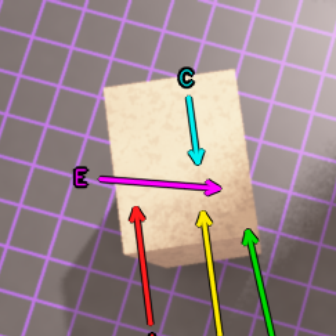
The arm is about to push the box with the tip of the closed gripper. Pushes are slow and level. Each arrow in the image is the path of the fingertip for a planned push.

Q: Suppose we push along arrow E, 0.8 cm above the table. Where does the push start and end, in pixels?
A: From [100, 179] to [218, 188]

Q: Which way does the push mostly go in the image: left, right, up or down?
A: right

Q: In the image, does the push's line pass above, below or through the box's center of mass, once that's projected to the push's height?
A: Above it

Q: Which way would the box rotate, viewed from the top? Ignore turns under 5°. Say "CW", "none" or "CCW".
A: CW
